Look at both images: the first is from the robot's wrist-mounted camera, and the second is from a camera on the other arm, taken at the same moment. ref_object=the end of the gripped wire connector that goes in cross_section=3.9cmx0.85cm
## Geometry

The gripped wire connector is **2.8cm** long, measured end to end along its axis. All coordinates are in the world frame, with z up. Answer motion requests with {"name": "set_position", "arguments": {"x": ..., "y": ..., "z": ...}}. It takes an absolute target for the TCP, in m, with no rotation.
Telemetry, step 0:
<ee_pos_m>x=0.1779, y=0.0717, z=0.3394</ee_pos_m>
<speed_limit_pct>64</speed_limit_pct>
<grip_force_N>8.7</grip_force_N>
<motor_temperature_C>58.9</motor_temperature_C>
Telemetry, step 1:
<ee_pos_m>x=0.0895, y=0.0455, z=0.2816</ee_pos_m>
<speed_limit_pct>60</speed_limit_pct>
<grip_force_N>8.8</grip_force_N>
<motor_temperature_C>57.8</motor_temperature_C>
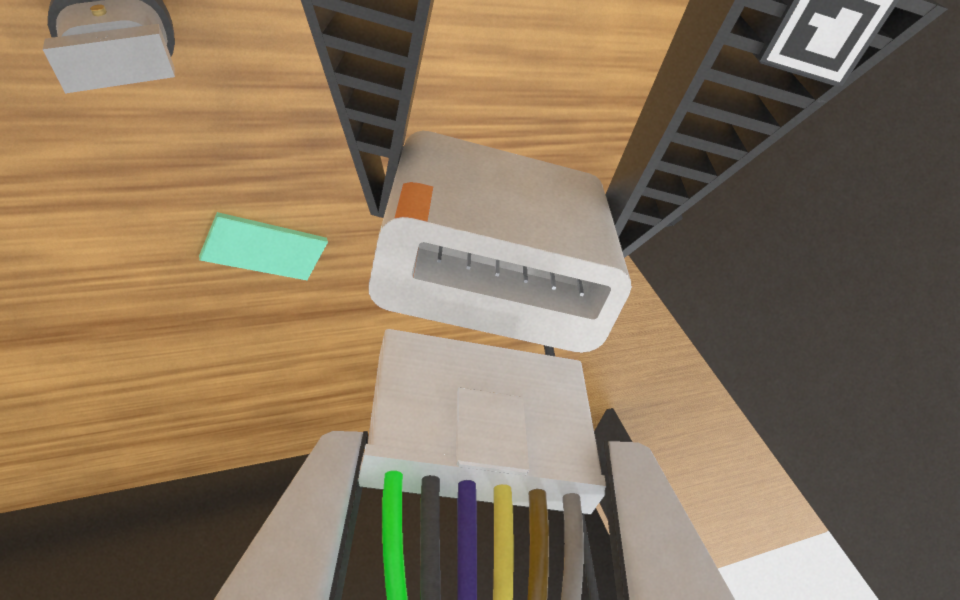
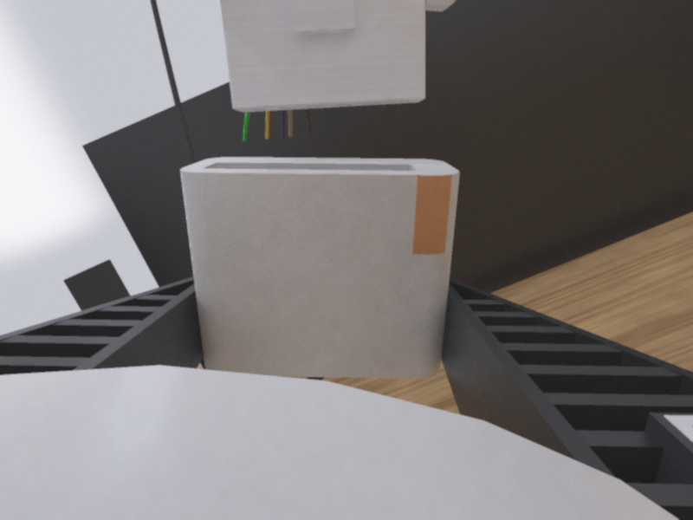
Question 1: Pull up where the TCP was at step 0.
x=0.1779, y=0.0717, z=0.3394

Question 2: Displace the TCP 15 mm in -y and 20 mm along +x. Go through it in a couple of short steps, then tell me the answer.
Now at x=0.0895, y=0.0455, z=0.2816
Move by x=0.0200, y=-0.0150, z=0.0000
x: 0.0895 + 0.0200 = 0.1095
y: 0.0455 - 0.0150 = 0.0305
z: 0.2816 + 0.0000 = 0.2816
So: {"name": "set_position", "arguments": {"x": 0.1095, "y": 0.0305, "z": 0.2816}}

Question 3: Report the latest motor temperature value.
57.8 C
